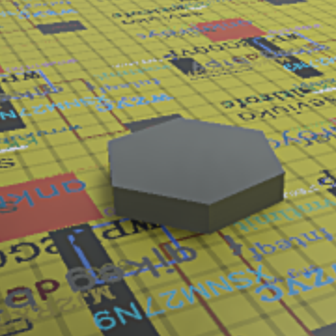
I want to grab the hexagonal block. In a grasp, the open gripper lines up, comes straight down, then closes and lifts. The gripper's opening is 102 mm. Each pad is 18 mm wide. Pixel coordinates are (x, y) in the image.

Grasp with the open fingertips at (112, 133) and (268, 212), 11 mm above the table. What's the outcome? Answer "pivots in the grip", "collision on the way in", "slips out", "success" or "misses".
success
